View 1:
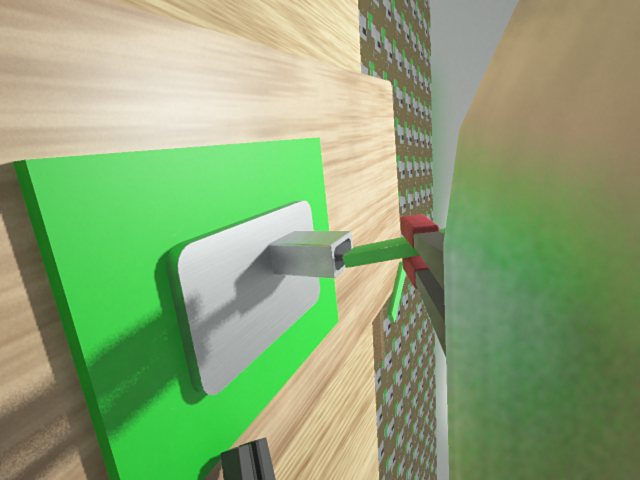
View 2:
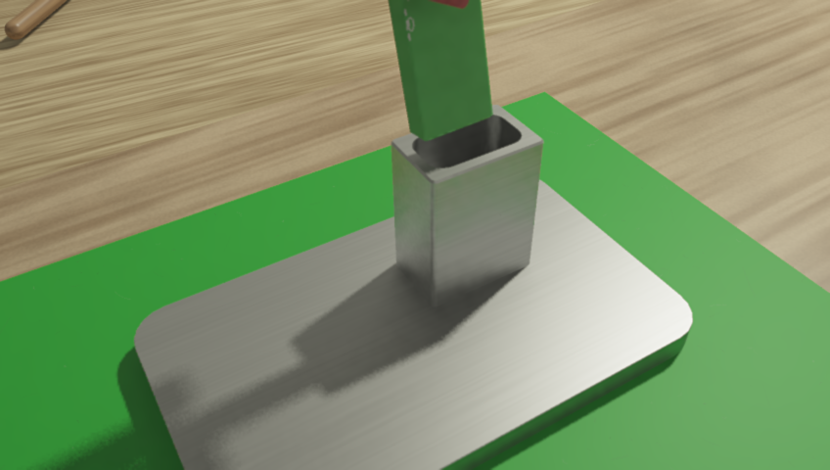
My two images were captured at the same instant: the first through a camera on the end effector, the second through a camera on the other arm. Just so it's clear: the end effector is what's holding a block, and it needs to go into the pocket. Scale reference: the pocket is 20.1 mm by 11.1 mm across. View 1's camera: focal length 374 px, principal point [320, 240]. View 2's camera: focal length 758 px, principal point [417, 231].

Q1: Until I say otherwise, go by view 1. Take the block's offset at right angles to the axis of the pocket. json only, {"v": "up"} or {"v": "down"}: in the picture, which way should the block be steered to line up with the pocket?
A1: {"v": "up"}

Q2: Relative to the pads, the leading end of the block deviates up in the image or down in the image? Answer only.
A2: down

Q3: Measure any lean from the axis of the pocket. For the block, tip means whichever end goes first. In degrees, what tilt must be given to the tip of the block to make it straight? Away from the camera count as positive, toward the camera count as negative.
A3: -5°

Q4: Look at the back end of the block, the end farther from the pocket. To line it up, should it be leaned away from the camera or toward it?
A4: Away

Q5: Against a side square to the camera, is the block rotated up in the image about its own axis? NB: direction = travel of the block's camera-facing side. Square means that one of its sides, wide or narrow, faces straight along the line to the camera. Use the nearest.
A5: no

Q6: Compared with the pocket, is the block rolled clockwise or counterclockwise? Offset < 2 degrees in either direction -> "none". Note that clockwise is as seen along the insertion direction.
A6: none

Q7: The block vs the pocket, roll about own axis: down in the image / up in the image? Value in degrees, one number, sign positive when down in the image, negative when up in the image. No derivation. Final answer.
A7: 0

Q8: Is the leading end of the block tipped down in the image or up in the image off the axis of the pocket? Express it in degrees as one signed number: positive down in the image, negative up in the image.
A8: 12

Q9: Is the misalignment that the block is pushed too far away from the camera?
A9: No
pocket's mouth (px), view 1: [343, 253]
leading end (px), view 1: [349, 257]
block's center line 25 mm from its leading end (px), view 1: [403, 246]
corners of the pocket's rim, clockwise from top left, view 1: [333, 248], [350, 236], [352, 258], [335, 272]
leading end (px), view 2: [452, 125]
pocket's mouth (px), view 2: [467, 140]
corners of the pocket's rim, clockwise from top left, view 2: [405, 142], [494, 110], [529, 138], [436, 172]
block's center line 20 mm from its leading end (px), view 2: [436, 13]
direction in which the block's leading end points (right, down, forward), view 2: [0.15, 0.85, 0.51]
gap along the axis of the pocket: 4.6 mm
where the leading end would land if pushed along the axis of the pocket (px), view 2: [451, 146]
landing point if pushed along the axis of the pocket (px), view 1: [340, 256]

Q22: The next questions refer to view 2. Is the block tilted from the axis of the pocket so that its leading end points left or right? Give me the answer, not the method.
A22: right
